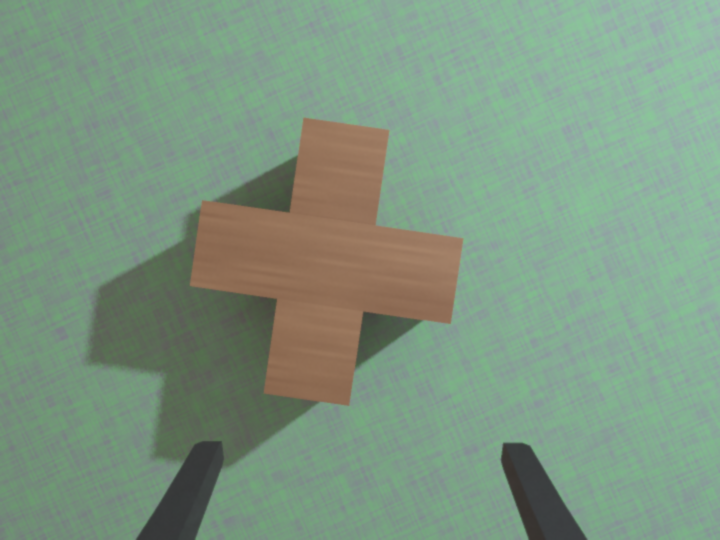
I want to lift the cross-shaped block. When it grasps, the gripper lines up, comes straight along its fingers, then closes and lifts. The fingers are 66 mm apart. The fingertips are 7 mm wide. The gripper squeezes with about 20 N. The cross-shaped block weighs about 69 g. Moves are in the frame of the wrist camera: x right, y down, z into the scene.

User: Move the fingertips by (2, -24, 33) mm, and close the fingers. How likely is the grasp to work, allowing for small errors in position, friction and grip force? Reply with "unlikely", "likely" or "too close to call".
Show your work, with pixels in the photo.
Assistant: Open fingertips: (262, 330) and (476, 330)
Their height above the table: 28 mm
Way in: clear.
The fingers overlap it by 6 mm from their tips.
Width at the pads: 26 mm
Once gripped, the pads press on it about 5° from head-on.
Weight: about 69 g
Center of mass: (330, 262)
The pads can hold that.
Answer: likely

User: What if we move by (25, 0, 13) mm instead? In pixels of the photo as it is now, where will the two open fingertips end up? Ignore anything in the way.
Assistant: (332, 430) and (582, 431)

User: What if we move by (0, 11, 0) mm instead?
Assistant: (223, 494) and (501, 496)

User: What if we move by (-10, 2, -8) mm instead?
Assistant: (169, 471) and (468, 473)

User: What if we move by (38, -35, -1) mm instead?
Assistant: (381, 302) and (664, 303)

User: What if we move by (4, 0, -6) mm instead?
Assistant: (230, 460) and (526, 462)

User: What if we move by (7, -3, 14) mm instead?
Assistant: (264, 417) and (511, 418)
